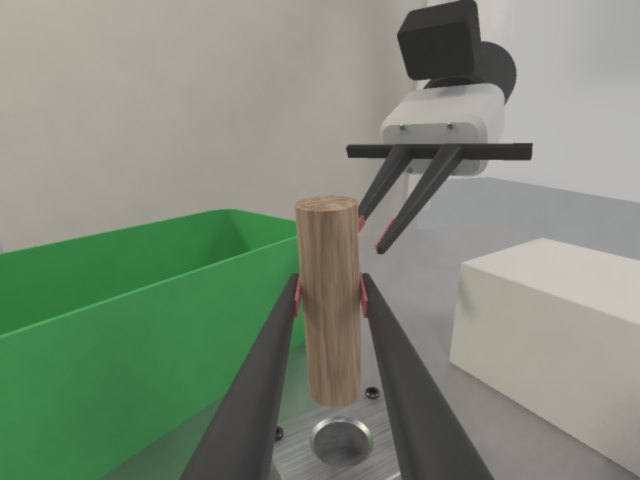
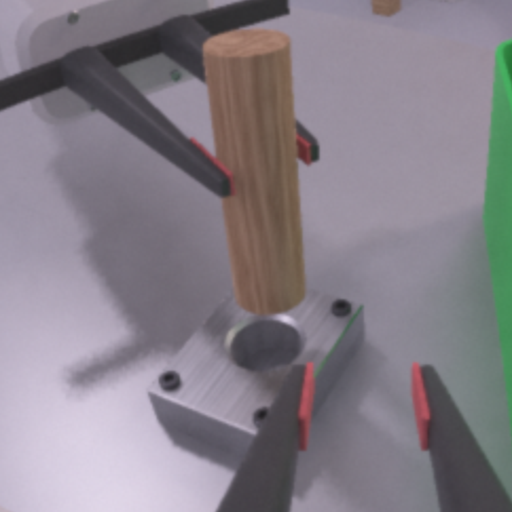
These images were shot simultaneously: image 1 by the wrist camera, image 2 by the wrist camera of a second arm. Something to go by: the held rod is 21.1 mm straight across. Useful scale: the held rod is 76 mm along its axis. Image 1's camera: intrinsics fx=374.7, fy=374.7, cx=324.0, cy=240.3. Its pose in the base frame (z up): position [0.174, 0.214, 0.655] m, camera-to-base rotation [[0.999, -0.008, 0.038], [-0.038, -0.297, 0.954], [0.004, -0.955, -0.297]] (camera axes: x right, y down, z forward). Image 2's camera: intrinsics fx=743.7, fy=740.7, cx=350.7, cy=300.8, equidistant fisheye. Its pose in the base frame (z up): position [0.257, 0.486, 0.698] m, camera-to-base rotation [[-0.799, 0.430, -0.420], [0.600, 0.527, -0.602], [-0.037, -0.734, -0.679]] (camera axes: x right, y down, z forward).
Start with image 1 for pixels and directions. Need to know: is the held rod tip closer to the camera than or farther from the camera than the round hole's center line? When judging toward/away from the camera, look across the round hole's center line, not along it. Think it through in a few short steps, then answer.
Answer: Image 1: lower end at (335, 388), round hole at (341, 440)
Image 2: lower end at (270, 292), round hole at (265, 341)
Let g be the gap along the axis, d the offset away from image 1's camera, and s the offset to the right in image 1
s ≈ -2.8 mm
In image 1 it looks 18.4 mm out along the axis: 0.7 g + 0.71 d + 0.01 s = 18.4
In image 2 it looks 14.0 mm out along the axis: 0.71 g - 0.66 d - 0.25 s = 14.0
Solving: g = 22.4 mm, d = 3.9 mm
Final answer: farther
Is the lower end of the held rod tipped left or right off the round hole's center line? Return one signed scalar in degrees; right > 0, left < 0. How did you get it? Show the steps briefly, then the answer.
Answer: Lower end at (335, 388)
50 mm back along its center line: (329, 274)
If it were straight, that would be at (337, 272)
The difference has a component of 7.3 px left
At about 2.79 px/mm, that's 7.3 / 2.79 = 2.6 mm
Its top leans asin(2.6 / 50) = 3° that way, so its lower end points right
Final answer: +3
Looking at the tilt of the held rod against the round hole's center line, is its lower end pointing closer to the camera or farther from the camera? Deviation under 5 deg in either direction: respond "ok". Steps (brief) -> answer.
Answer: Lower end at (335, 388)
50 mm back along its center line: (329, 274)
If it were straight, that would be at (337, 272)
The difference has a component of 2.5 px closer to the camera
At about 1.06 px/mm, that's 2.5 / 1.06 = 2.4 mm
Its top leans asin(2.4 / 50) = 3° that way, so its lower end points farther from the camera
Final answer: ok
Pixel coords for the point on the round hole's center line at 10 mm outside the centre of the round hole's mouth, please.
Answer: (341, 420)
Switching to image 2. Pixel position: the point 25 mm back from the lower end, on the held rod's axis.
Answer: (262, 220)
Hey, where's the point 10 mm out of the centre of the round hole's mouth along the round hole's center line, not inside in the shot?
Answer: (261, 318)
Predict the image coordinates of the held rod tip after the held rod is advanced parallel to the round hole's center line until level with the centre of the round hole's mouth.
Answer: (278, 345)
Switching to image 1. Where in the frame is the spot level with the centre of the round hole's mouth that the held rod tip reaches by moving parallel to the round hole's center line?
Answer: (334, 432)
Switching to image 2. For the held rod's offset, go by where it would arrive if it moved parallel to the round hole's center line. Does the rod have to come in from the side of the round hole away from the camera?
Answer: No
